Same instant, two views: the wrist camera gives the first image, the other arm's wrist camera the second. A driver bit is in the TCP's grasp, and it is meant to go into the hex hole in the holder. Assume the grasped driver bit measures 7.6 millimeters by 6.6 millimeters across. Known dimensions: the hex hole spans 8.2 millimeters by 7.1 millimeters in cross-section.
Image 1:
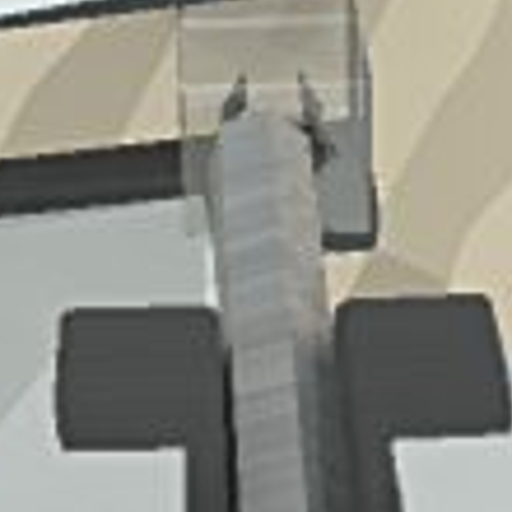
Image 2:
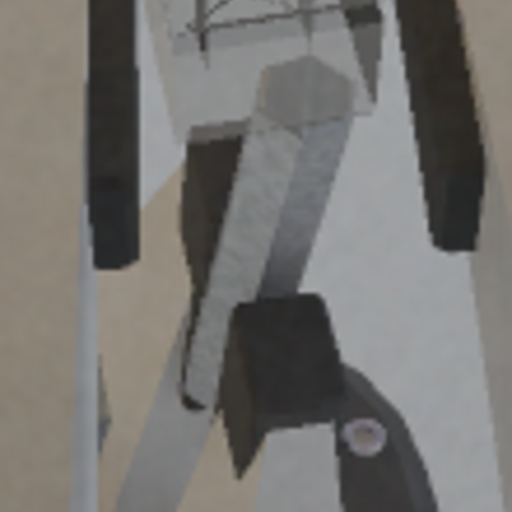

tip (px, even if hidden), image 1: (258, 147)
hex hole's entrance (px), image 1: (277, 162)
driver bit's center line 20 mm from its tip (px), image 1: (274, 330)
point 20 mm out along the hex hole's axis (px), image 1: (292, 308)
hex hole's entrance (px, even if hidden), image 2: (252, 47)
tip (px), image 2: (308, 92)
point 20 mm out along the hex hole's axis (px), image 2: (247, 205)
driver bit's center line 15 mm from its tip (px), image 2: (274, 210)
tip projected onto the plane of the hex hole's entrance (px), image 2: (310, 56)
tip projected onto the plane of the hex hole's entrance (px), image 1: (256, 120)

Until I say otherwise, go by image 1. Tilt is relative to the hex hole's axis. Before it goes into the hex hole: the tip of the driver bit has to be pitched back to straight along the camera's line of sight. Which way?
Away from the lens

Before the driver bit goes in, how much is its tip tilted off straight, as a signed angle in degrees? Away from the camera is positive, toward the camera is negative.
-7°

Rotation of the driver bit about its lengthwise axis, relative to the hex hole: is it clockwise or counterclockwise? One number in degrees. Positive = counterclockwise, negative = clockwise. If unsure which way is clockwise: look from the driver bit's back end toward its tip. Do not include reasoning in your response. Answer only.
+18

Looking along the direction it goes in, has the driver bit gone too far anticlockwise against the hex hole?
Yes

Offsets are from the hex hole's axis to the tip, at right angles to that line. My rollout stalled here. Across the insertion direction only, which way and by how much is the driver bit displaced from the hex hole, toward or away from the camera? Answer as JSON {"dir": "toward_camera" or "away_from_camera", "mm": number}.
{"dir": "toward_camera", "mm": 3.7}

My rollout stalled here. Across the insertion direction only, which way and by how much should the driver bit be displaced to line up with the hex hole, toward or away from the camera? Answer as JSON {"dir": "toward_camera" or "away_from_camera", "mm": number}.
{"dir": "away_from_camera", "mm": 3.7}
